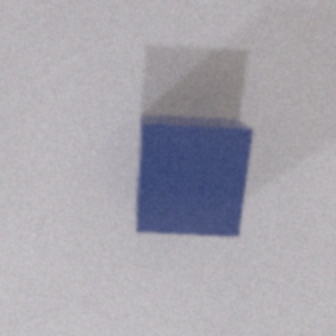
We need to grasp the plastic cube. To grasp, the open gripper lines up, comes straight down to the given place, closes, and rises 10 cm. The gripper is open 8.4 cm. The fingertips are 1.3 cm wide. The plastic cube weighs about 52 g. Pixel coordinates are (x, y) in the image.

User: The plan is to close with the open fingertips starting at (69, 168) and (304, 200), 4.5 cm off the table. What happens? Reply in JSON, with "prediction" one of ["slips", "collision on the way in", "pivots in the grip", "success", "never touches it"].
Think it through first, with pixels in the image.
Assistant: Way in: clear.
Between the pads: nothing. They close 0.6 cm short of it.
Answer: {"prediction": "never touches it"}
